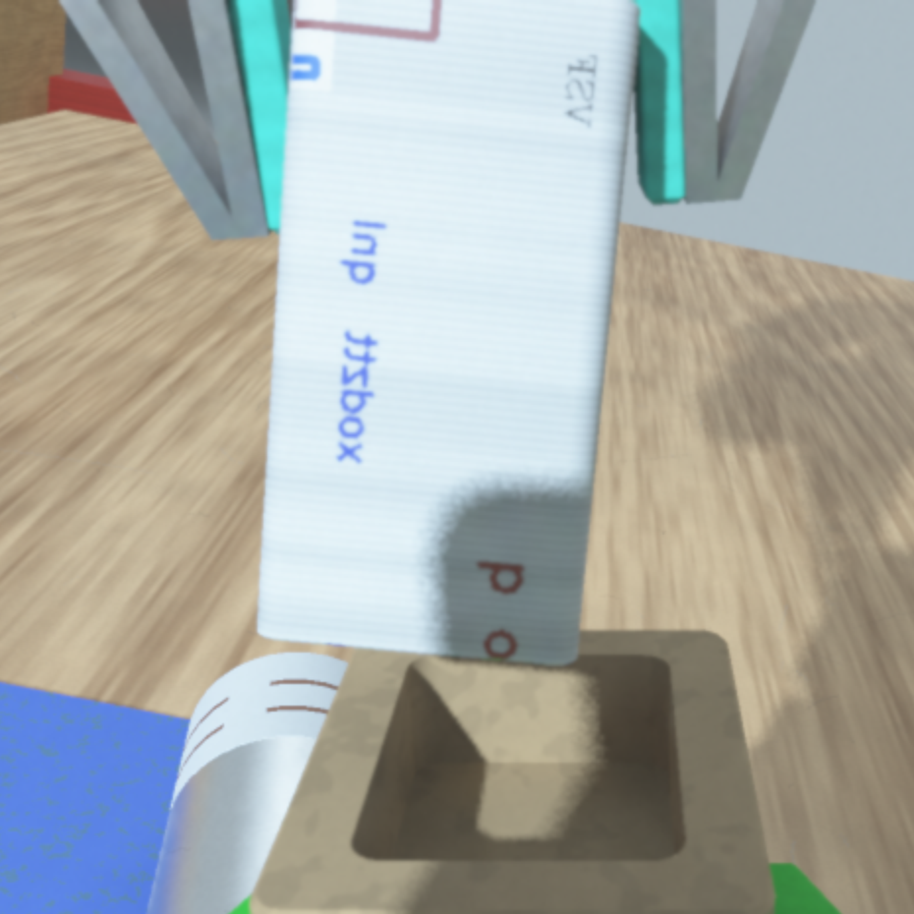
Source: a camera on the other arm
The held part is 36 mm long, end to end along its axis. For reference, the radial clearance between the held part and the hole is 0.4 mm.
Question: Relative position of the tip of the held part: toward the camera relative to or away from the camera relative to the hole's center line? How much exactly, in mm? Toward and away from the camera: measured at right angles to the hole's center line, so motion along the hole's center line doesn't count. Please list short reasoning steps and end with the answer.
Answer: Tip at [440, 599], hole at [529, 743]
Gap along the axis ≈ 8.6 mm
Pushed straight in, it lands at [445, 715]
Its miss has a component of 32.3 px away from the camera
Scale that way ≈ 7.81 px/mm
Offset = 32.3 / 7.81 = 4.1 mm
=> Away, 4.1 mm

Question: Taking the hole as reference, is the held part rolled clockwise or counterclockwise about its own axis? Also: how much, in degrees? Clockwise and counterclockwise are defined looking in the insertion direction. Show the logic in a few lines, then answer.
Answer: Across its tip, its midline runs from [299, 586] to [579, 612]
Matched to the hole, that would run from [299, 586] to [579, 612]
So it's rolled about 0°
=> 0 degrees

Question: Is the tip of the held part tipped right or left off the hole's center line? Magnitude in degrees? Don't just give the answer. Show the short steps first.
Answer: Tip at [440, 599]
30 mm back along its center line: [478, 127]
If it were straight, that would be at [416, 122]
The difference has a component of 60.3 px right
At about 16.94 px/mm, that's 60.3 / 16.94 = 3.6 mm
Its back end leans asin(3.6 / 30) = 7° that way, so its tip points left
=> Left, 7 degrees

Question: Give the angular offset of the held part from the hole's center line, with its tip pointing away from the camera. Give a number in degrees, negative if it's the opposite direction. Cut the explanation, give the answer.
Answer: -10

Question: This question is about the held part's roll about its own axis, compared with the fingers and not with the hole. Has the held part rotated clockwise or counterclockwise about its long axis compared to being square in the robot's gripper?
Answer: Clockwise
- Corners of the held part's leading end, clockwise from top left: [337, 547], [581, 570], [576, 668], [250, 638]
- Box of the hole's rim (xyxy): [344, 654, 687, 861]
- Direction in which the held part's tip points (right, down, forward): [-0.10, 0.98, 0.15]
